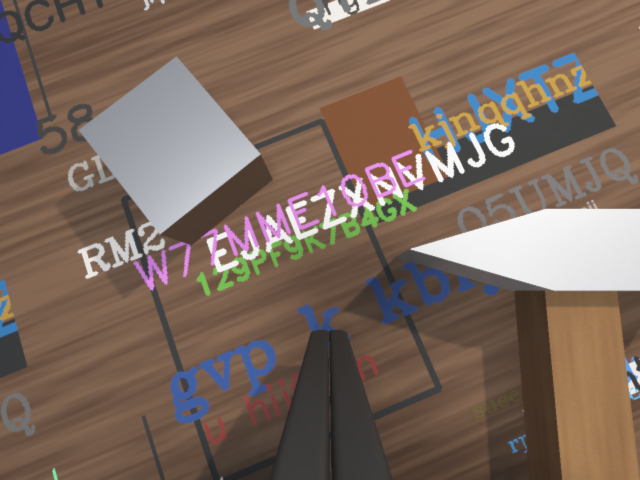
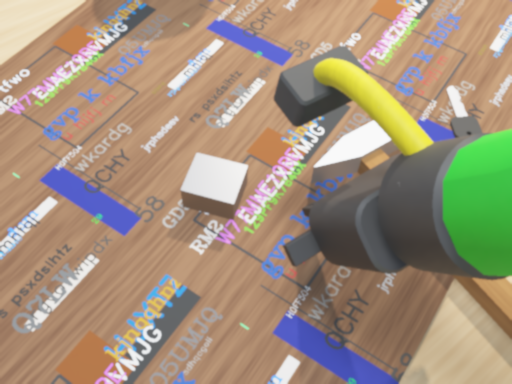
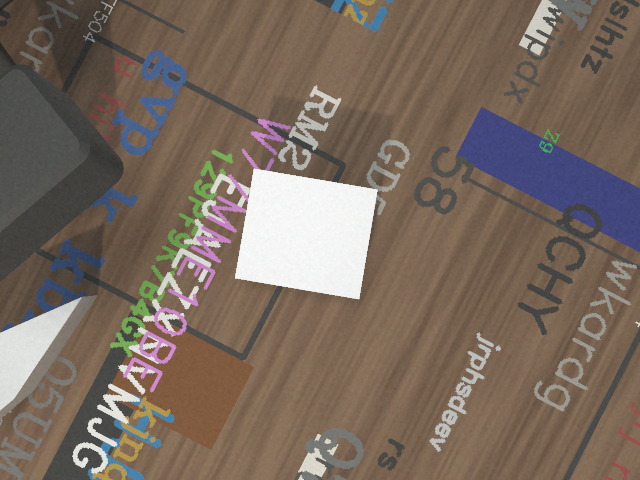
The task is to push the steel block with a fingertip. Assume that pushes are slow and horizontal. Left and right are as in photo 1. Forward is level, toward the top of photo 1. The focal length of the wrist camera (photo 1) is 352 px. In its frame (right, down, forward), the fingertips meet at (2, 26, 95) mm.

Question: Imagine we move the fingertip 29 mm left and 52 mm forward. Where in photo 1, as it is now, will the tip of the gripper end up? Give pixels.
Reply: (227, 155)

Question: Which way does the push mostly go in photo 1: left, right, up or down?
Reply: up

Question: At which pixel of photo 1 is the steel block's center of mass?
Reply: (184, 157)

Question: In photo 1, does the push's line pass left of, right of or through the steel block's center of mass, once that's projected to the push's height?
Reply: Right of it

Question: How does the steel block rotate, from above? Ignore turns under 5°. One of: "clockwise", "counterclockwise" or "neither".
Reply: counterclockwise

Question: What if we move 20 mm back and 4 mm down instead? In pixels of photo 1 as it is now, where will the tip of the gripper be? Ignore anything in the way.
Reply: (329, 411)

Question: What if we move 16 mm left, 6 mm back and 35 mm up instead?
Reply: (234, 400)
